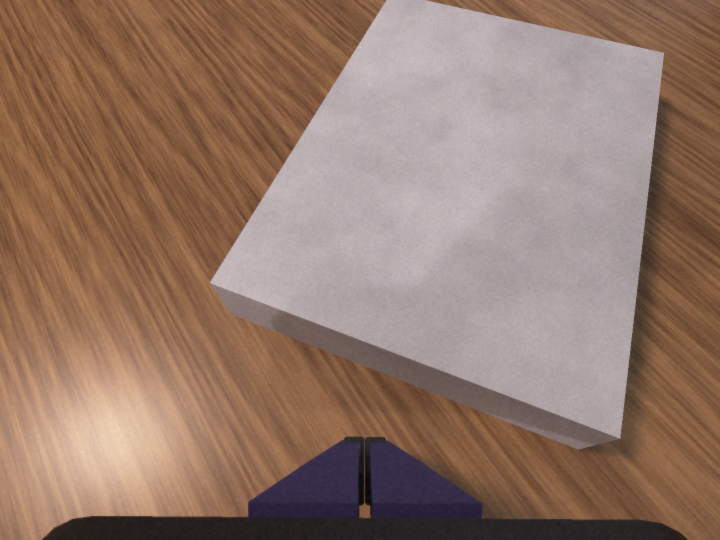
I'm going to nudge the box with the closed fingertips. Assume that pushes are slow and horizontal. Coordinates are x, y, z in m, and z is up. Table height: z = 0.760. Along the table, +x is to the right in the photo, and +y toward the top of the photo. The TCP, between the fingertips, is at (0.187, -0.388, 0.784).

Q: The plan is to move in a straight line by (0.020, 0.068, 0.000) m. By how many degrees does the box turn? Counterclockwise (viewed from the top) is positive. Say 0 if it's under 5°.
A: 0

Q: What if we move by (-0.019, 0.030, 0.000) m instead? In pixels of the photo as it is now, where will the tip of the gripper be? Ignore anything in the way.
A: (313, 364)

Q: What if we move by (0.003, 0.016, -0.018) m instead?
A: (371, 411)

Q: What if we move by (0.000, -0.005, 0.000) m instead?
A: (364, 465)

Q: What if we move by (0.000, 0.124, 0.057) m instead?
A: (363, 68)

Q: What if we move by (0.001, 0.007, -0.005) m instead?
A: (366, 431)
